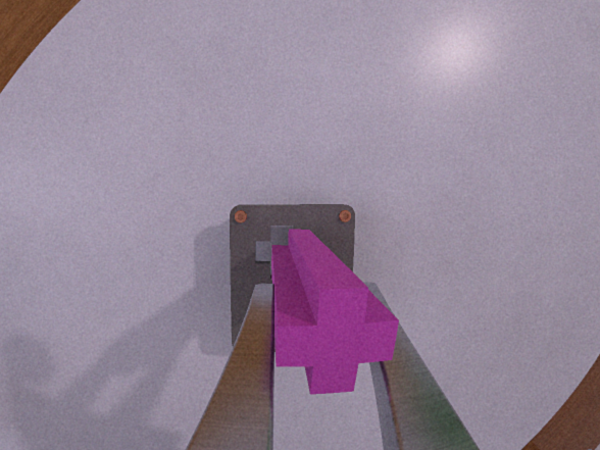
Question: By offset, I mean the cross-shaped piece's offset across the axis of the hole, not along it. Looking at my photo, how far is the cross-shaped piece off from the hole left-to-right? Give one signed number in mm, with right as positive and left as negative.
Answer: +7.0 mm
